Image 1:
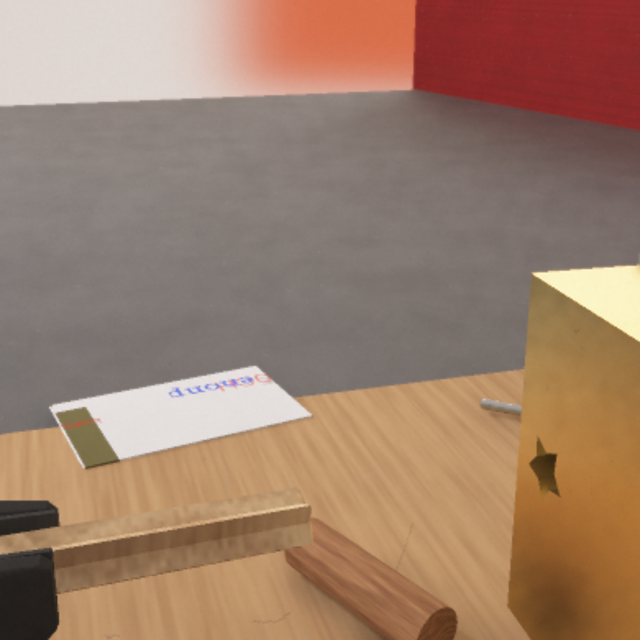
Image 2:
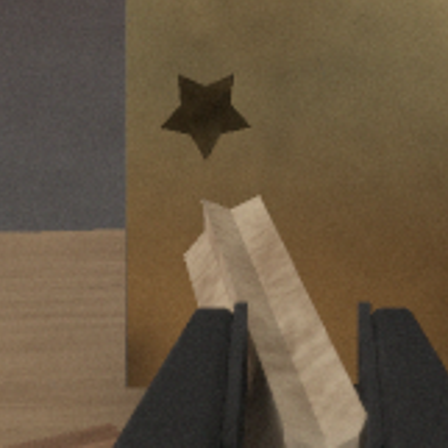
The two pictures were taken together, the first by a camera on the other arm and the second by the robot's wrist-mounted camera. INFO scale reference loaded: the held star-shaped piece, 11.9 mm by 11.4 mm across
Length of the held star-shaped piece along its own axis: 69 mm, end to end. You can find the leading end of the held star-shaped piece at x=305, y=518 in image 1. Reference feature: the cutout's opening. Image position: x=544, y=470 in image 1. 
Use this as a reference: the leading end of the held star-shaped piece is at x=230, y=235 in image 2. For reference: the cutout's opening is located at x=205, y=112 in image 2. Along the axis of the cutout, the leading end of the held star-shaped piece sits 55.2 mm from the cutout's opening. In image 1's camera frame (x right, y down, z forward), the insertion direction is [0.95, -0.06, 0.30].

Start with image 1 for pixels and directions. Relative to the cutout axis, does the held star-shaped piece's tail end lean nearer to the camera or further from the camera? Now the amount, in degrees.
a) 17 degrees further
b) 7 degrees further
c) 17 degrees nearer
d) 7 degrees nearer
d

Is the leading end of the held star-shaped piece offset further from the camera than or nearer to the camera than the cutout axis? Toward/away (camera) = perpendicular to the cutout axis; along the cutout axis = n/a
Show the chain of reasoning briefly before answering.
Image 1: tip at x=305, y=518, cutout at x=544, y=470
Image 2: tip at x=230, y=235, cutout at x=205, y=112
Let g be the gap along the axis, d the offset away from image 1's camera, and s the offset downward in image 1
s ≈ 2.6 mm
In image 1 it looks 48.2 mm out along the axis: 0.9 g + 0.44 d = 48.2
In image 2 it looks 4.1 mm across the axis (right is positive): -0.81 d + 0.59 s = 4.1
Solving: g = 55.1 mm, d = -3.2 mm
Answer: Nearer

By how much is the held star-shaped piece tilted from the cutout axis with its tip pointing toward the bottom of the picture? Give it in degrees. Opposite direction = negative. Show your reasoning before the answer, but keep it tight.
Tip at x=305, y=518
30 mm back along its center line: x=154, y=545
If it were straight, that would be at x=151, y=541
The difference has a component of 4.5 px toward the bottom of the picture
At about 5.55 px/mm, that's 4.5 / 5.55 = 0.8 mm
Its tail end leans asin(0.8 / 30) = 2° that way, so its tip points toward the top of the picture
Answer: -2
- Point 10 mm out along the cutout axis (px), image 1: x=503, y=476
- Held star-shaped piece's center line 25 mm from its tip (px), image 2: x=256, y=303
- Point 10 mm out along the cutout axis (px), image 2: x=204, y=130
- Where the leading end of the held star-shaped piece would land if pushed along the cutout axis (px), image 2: x=231, y=115
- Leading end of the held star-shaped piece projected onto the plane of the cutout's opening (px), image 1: x=553, y=481

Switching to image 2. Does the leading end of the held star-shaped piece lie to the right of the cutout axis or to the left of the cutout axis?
Right

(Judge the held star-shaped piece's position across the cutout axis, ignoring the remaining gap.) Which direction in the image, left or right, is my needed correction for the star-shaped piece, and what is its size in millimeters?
Left, 4.1 mm
